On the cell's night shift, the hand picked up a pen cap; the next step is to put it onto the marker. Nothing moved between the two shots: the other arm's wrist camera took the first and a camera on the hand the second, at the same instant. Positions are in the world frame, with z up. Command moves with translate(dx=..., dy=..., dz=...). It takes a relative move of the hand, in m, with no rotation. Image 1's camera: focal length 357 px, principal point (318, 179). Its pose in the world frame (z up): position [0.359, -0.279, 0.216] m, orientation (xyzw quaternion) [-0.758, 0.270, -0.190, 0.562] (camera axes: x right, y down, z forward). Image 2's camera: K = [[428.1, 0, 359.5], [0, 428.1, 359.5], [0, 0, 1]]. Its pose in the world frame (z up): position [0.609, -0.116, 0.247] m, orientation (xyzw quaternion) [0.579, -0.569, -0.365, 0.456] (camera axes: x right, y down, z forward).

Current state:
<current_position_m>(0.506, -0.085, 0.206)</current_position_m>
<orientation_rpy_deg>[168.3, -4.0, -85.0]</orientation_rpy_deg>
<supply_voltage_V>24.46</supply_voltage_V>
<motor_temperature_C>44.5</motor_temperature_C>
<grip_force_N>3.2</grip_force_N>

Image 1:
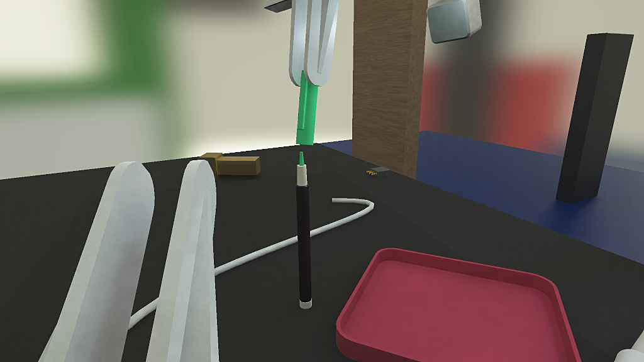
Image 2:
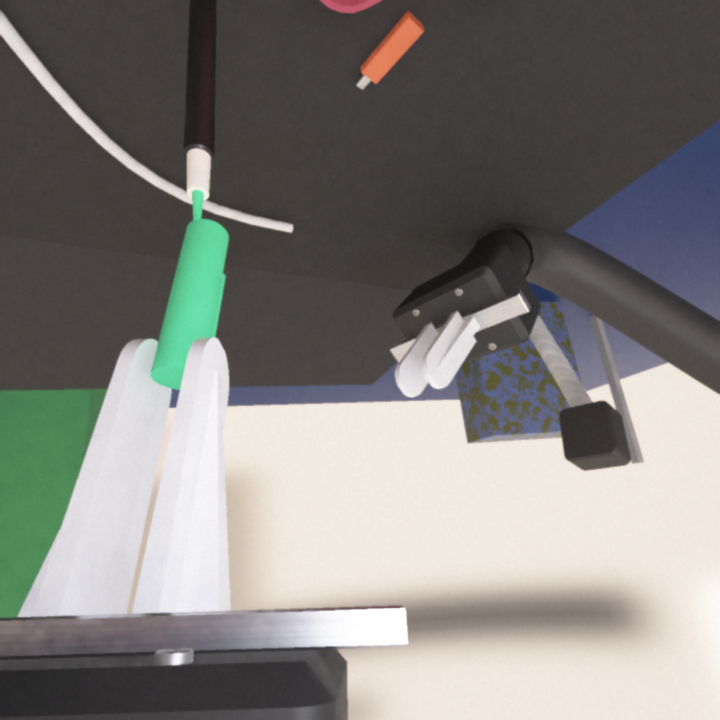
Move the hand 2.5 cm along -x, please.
translate(dx=-0.025, dy=0.000, dz=0.000)
